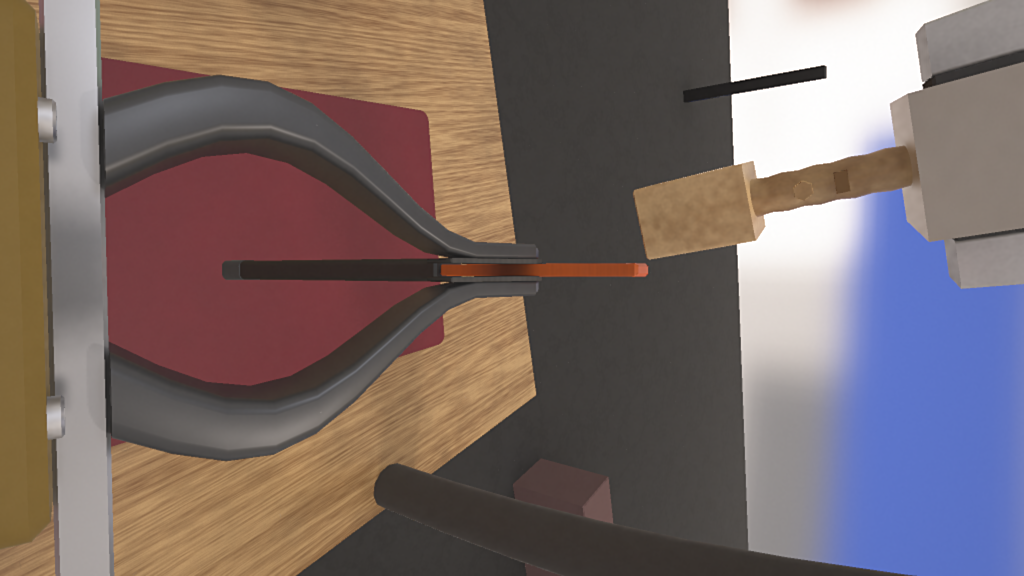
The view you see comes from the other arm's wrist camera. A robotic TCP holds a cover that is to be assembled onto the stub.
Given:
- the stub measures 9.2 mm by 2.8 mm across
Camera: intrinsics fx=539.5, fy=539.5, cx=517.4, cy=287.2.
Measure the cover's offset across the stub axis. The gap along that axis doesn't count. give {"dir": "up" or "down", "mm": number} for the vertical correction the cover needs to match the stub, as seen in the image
{"dir": "down", "mm": 10.5}
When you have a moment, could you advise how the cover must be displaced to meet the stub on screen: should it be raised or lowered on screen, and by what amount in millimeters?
Lowered, 10.5 mm
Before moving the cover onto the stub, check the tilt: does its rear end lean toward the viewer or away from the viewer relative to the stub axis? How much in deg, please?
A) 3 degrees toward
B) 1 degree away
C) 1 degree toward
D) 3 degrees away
A
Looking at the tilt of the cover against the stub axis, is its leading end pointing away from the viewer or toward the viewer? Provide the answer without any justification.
away
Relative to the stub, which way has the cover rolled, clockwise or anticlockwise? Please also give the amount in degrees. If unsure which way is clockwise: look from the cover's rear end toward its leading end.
anticlockwise, 12 degrees
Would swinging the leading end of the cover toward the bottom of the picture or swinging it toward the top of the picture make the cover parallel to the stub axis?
up
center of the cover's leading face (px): (653, 219)
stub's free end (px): (643, 269)
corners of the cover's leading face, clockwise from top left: (631, 190), (658, 183), (671, 243), (646, 260)
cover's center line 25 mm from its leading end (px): (785, 191)
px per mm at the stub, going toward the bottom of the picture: 4.7
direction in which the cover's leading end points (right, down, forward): [-0.85, 0.14, 0.52]
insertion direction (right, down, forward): [-0.89, -0.01, 0.46]
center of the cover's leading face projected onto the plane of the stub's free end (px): (643, 219)
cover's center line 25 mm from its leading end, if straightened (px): (787, 213)
